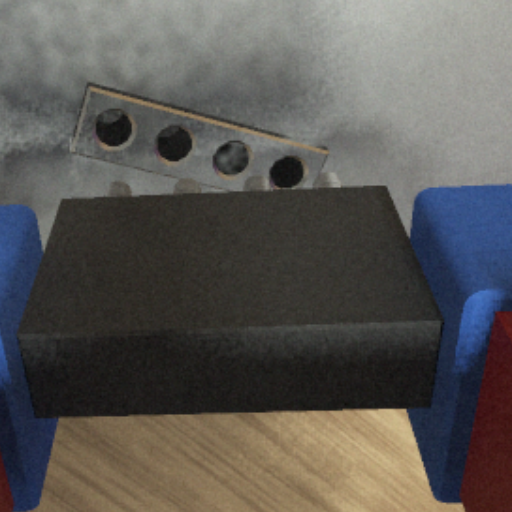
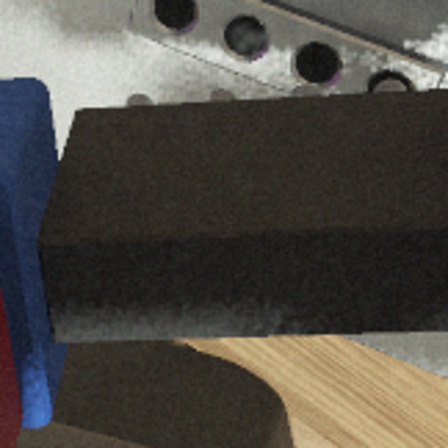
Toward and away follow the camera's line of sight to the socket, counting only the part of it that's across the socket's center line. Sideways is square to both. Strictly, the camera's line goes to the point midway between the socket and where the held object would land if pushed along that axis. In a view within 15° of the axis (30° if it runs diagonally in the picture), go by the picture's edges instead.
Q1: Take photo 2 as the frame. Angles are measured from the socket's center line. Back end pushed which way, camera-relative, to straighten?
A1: Away from the camera.
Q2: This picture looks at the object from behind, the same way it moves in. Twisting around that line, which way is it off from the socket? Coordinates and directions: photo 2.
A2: Counterclockwise.
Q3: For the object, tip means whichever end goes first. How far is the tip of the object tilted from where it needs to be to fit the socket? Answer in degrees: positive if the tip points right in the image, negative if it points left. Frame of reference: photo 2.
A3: -10°
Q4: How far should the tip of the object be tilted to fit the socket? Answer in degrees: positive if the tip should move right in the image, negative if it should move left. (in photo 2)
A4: +10°
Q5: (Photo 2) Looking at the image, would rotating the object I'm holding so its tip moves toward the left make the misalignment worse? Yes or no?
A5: Yes
